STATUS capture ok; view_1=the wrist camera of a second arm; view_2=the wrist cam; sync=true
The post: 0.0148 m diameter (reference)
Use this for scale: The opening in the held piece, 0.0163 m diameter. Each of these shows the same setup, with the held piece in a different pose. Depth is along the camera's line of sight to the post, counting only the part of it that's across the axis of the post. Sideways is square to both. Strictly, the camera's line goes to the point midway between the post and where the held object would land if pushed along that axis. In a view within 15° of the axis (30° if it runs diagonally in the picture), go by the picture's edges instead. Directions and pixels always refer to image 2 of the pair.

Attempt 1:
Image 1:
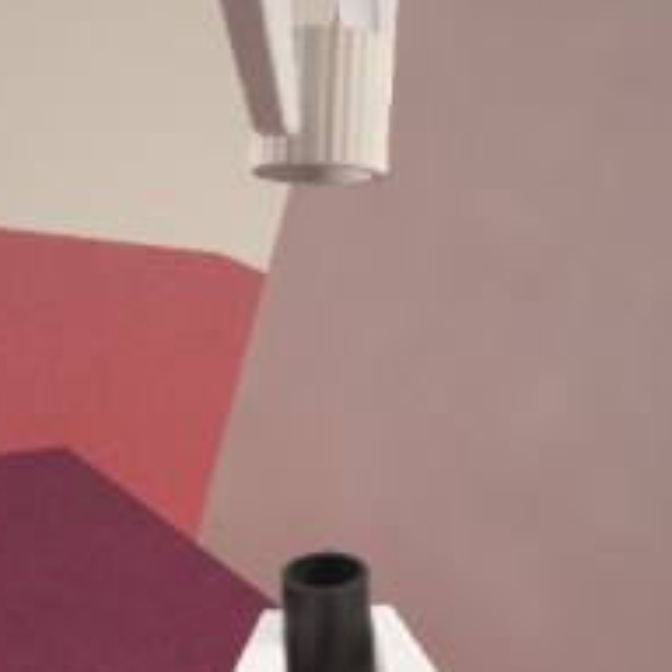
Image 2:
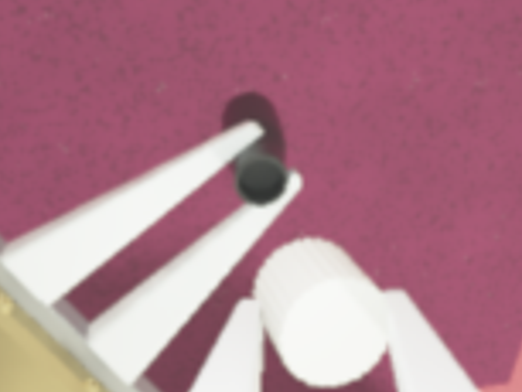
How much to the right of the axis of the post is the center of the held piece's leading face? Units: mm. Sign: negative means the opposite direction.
+4

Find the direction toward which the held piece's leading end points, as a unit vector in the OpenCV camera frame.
[-0.32, -0.23, 0.92]

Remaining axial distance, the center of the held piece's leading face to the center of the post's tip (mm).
63 mm

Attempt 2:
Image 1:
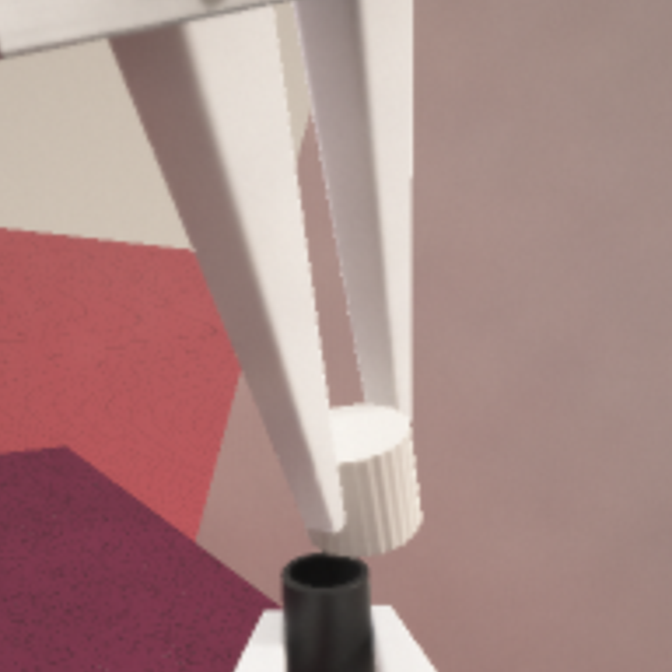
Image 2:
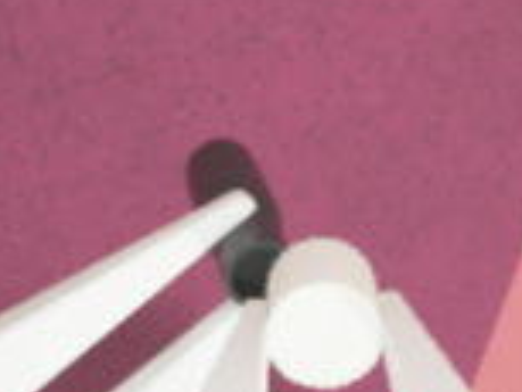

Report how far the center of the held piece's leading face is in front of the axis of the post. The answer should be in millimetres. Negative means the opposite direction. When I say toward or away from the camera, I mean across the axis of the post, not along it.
-5

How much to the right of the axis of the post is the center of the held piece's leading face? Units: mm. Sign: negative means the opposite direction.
+10

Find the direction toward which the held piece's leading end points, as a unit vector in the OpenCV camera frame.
[-0.03, -0.29, 0.96]

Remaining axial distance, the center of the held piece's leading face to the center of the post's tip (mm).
5 mm

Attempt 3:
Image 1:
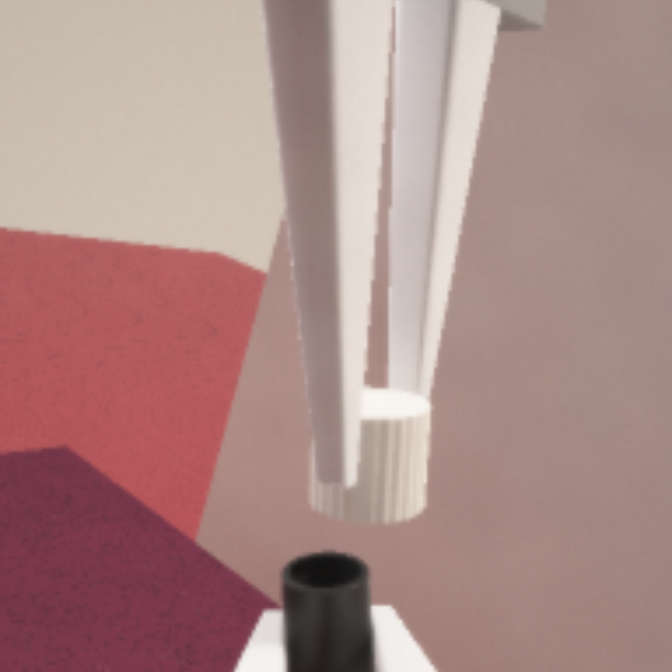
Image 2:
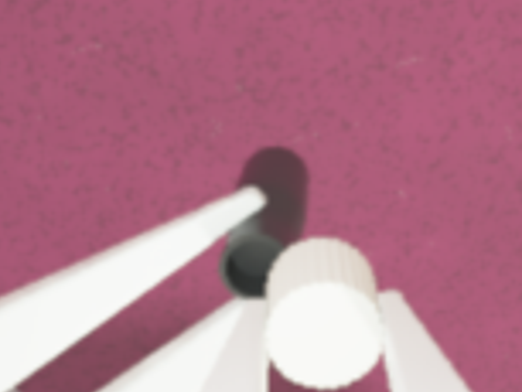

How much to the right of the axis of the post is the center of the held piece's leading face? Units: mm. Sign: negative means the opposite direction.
+13

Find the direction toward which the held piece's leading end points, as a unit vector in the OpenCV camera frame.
[-0.03, -0.29, 0.96]

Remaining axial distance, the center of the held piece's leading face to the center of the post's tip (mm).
8 mm

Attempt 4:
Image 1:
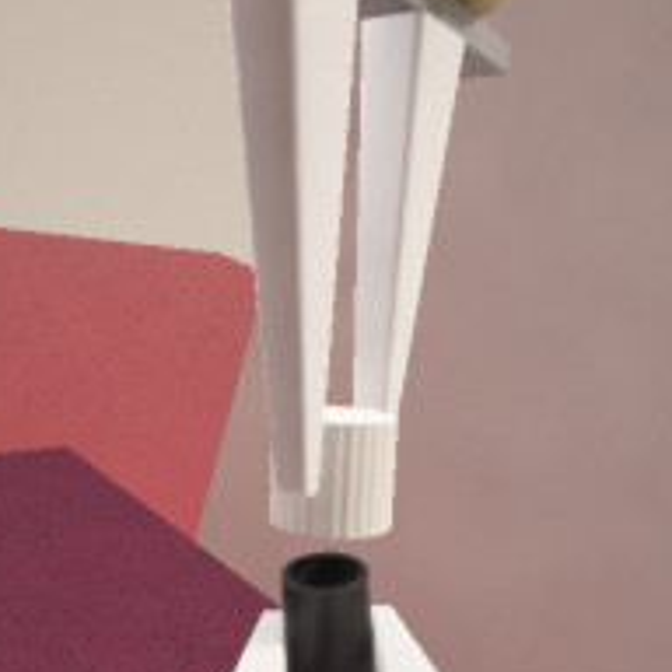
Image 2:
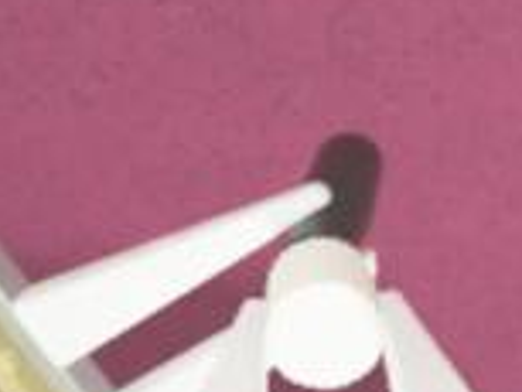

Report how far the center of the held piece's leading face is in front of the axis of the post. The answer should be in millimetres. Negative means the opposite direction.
+1

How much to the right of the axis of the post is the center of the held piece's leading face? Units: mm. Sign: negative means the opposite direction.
+2

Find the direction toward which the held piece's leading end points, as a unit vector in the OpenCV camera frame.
[-0.03, -0.29, 0.96]

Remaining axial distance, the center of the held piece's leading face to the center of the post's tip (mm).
8 mm
